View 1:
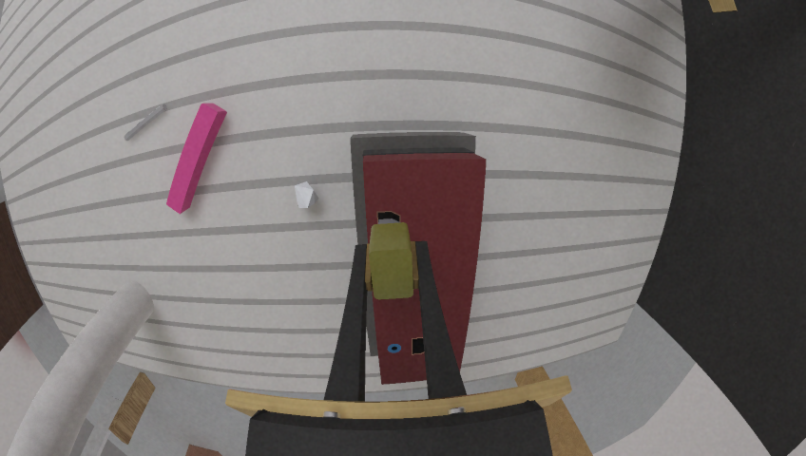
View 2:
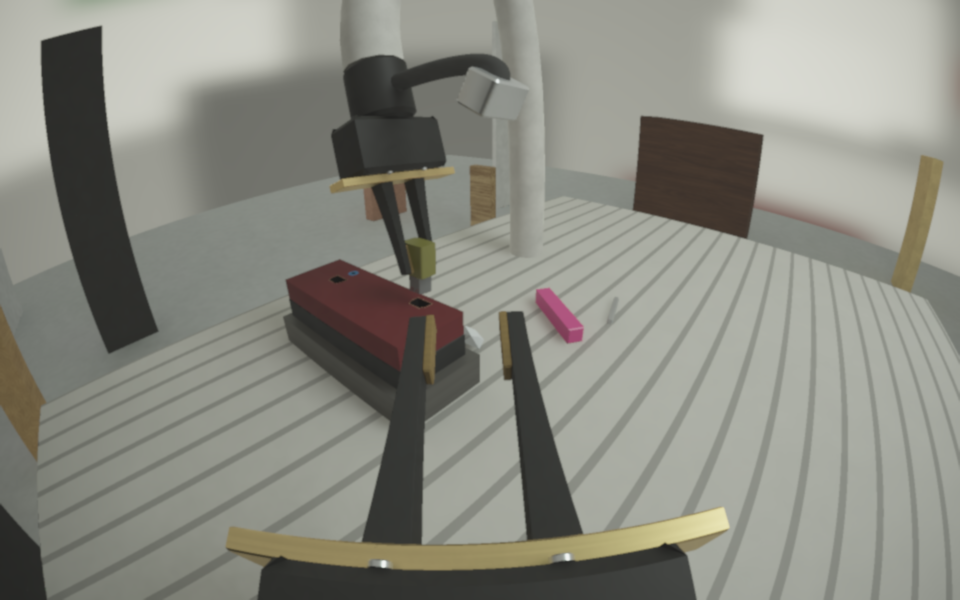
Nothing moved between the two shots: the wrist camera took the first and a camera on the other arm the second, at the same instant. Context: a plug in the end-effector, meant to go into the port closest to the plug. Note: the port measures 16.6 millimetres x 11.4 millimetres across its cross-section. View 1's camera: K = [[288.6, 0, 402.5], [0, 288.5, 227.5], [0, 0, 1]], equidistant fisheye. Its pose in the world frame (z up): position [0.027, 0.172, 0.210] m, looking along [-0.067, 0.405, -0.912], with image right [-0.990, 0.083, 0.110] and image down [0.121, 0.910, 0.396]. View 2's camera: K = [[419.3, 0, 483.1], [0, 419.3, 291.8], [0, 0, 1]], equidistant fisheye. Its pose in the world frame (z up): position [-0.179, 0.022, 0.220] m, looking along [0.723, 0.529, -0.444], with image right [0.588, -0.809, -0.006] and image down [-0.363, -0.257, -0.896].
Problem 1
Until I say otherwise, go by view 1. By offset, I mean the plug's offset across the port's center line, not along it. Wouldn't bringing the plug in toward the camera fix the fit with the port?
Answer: No

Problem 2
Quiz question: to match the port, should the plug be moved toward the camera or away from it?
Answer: Away from it

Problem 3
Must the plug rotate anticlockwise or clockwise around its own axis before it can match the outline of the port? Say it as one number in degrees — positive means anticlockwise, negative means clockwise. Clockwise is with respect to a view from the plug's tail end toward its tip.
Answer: -2

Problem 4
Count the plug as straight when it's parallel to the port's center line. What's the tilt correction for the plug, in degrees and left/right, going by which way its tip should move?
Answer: 3° left

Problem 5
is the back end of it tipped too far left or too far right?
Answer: left

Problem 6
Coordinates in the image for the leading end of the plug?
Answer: x=390, y=233

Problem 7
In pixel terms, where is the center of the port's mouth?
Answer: x=389, y=226

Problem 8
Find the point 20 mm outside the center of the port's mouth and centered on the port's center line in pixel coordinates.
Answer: x=391, y=242

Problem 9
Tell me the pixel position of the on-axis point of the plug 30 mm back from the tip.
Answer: x=391, y=263

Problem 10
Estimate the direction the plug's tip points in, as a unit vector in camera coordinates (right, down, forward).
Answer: [-0.05, -0.40, 0.92]

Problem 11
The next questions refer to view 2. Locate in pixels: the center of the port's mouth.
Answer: x=419, y=303

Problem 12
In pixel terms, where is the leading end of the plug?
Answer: x=419, y=290

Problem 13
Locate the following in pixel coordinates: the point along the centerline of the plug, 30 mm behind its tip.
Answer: x=418, y=253

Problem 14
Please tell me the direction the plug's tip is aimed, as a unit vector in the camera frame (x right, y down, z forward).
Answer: [-0.03, 0.91, 0.40]

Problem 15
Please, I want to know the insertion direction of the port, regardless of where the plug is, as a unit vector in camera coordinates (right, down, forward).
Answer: [0.01, 0.90, 0.44]

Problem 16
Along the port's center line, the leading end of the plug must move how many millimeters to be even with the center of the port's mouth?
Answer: 11.5 mm

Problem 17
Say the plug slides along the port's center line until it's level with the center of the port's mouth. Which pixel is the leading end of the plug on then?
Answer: x=420, y=303

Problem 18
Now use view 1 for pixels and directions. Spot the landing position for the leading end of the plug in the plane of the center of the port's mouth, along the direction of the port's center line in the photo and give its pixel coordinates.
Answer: x=389, y=224
